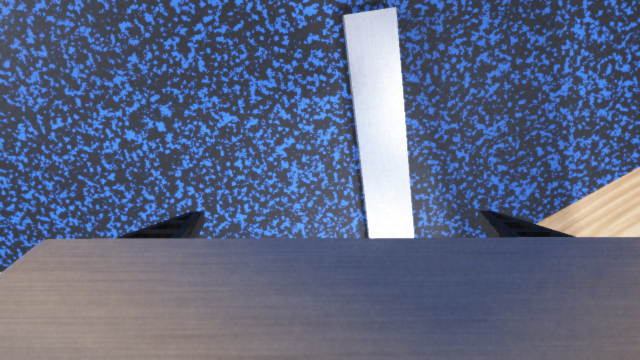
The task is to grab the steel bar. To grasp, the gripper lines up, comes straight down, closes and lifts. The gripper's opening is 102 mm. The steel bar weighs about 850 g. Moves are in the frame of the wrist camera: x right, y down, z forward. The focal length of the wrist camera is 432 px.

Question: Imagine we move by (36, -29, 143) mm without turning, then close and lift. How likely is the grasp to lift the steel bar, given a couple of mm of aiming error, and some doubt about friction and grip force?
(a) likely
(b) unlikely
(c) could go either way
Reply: a

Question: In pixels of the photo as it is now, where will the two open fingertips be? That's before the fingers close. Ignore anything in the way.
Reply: (309, 157) and (454, 157)

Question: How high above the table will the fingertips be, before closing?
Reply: 8 mm
